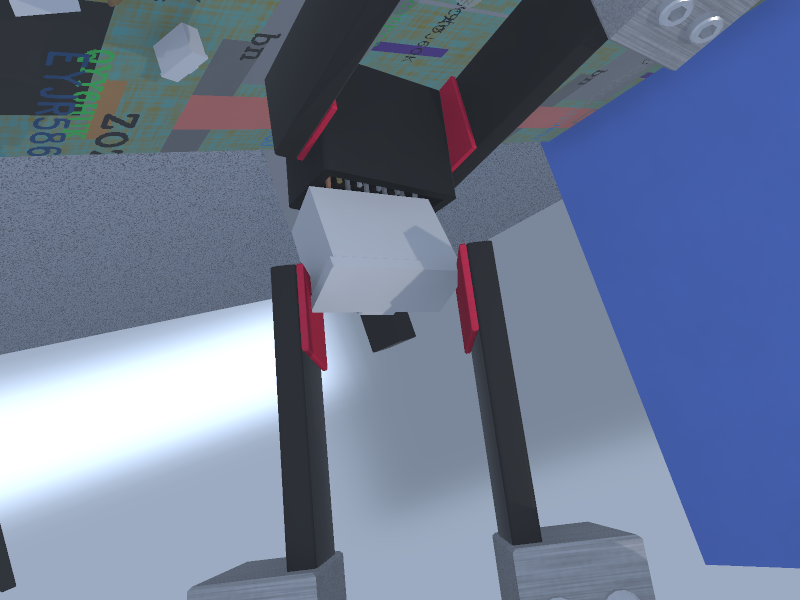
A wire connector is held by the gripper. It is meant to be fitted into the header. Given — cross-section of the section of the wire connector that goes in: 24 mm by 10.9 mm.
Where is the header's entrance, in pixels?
(374,202)

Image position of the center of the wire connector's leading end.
(360,213)

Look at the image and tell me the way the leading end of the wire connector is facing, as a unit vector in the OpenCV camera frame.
[-0.31, -0.77, 0.55]

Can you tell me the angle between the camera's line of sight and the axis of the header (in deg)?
64°

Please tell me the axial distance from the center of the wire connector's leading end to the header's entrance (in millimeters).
3.1 mm

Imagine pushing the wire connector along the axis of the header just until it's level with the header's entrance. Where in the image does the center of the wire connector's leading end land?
(359,199)

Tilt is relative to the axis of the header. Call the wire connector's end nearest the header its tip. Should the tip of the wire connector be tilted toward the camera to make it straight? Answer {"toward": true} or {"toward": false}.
{"toward": true}

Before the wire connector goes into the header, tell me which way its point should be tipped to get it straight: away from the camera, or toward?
Toward

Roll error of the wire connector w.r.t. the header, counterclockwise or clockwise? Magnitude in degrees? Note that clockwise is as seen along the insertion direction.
counterclockwise, 5°

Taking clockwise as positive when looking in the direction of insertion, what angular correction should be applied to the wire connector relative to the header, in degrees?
5°

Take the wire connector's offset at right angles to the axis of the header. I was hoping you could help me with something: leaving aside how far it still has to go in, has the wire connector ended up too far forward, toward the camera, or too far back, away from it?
forward

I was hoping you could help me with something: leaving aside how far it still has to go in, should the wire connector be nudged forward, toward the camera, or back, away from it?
back

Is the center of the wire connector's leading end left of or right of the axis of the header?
left

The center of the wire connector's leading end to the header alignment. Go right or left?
right

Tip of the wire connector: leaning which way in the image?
Left

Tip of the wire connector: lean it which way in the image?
Right

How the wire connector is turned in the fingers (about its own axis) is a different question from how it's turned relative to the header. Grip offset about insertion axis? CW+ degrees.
+29°

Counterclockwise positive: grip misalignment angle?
-29°
